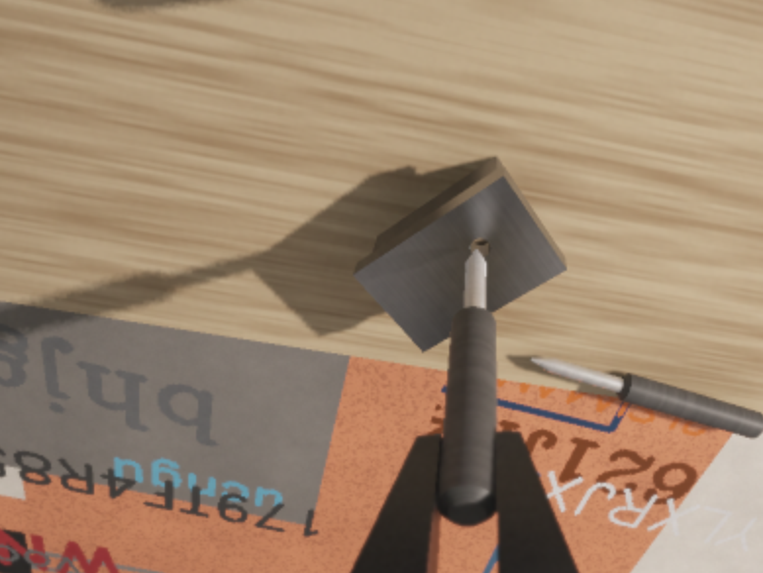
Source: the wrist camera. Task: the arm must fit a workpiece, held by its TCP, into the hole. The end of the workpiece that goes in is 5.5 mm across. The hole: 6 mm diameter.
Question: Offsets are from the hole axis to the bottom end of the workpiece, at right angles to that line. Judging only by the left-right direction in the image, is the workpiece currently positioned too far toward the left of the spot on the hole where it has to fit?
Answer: Yes

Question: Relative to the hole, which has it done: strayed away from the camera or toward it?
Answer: toward

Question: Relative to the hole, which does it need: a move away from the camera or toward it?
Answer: away
